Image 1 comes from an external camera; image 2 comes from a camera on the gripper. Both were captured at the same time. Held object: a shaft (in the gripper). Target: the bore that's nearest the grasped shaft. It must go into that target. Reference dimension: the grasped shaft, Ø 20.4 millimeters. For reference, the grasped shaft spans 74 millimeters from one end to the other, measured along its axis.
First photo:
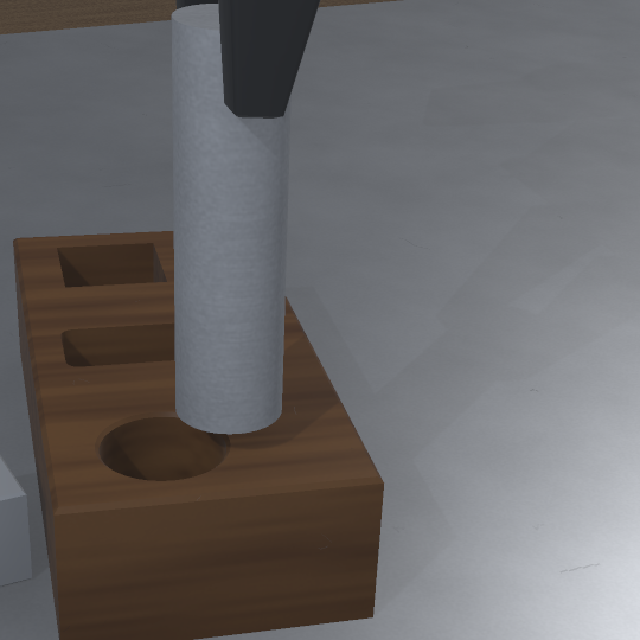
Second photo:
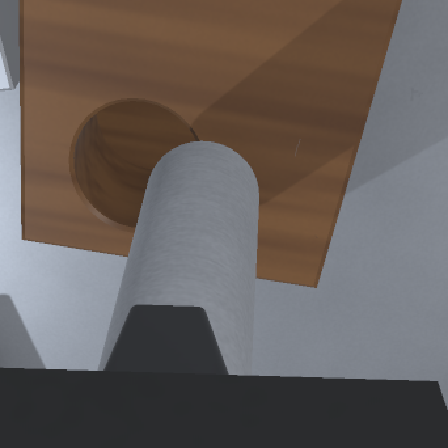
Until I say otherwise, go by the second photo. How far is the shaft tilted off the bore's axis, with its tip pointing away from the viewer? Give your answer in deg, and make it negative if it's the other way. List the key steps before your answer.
Tip at (202, 197)
30 mm back along its center line: (189, 285)
If it were straight, that would be at (188, 288)
The difference has a component of 3.1 px toward the viewer
At about 5.6 px/mm, that's 3.1 / 5.6 = 0.6 mm
Its tail end leans asin(0.6 / 30) = 1° that way, so its tip points away from the viewer
Answer: +1
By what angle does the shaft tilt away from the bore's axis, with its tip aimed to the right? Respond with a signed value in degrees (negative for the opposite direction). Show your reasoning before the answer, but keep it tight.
Tip at (202, 197)
30 mm back along its center line: (189, 285)
If it were straight, that would be at (188, 288)
The difference has a component of 0.7 px to the left
At about 6.46 px/mm, that's 0.7 / 6.46 = 0.1 mm
Its tail end leans asin(0.1 / 30) = 0° that way
Answer: 0
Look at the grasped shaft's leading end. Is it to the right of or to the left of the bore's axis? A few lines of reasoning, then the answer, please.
Tip at (202, 197), bore at (137, 170)
Gap along the axis ≈ 6.9 mm
Pushed straight in, it lands at (205, 180)
Its miss has a component of 68.4 px to the right
Scale that way ≈ 5.38 px/mm
Offset = 68.4 / 5.38 = 12.7 mm
Answer: right
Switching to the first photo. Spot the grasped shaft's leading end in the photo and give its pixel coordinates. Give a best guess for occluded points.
(228, 408)
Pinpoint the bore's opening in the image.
(163, 444)
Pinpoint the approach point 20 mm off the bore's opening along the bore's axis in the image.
(162, 352)
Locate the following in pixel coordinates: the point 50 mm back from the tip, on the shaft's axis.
(231, 157)
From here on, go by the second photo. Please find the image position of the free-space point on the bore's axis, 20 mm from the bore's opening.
(122, 222)
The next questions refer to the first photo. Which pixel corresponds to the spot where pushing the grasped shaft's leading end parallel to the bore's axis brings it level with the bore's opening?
(228, 438)
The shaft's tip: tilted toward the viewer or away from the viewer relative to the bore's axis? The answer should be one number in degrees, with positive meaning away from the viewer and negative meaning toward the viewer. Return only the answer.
-1
